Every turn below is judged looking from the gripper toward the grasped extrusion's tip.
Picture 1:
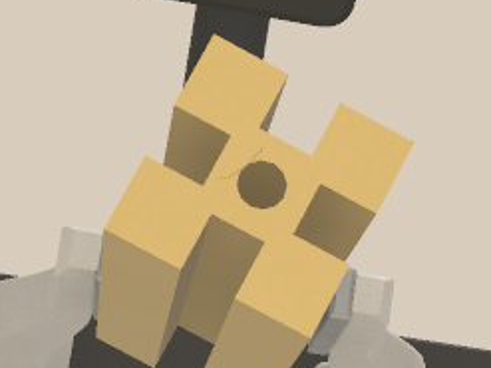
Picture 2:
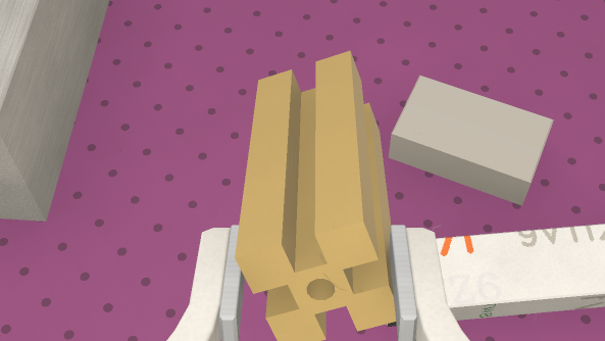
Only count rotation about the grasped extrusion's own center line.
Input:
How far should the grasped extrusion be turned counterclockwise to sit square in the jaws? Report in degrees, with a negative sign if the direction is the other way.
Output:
-19

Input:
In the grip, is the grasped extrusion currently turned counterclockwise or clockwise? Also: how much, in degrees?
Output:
19° counterclockwise
